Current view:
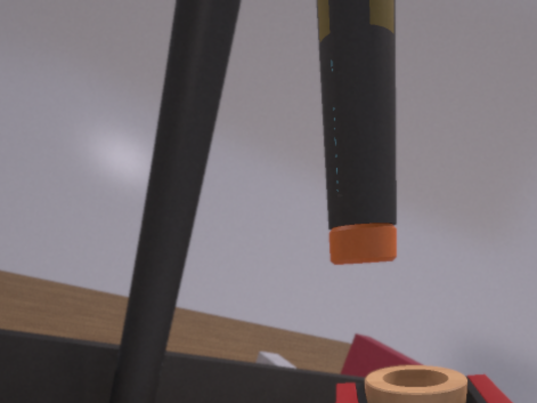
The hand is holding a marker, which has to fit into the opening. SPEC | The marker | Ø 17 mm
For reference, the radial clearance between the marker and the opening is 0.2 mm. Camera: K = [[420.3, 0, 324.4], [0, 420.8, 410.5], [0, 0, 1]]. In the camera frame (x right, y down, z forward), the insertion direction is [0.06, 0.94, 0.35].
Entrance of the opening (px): (415, 377)
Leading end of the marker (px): (363, 263)
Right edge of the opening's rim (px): (448, 377)
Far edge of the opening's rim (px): (413, 369)
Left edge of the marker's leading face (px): (334, 264)
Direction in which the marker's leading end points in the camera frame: [0.06, 0.95, 0.32]
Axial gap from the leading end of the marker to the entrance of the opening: 29.8 mm
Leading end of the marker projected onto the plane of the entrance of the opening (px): (365, 375)
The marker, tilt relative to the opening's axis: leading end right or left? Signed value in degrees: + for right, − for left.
1
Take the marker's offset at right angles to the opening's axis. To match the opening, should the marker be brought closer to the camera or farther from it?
Closer
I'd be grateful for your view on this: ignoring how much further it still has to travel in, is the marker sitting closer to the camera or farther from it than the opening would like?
farther
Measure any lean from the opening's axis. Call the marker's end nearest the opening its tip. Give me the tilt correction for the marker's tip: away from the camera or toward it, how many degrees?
Away from the camera, 2°
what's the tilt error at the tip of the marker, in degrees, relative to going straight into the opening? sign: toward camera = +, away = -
+2°
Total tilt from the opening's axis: 2°
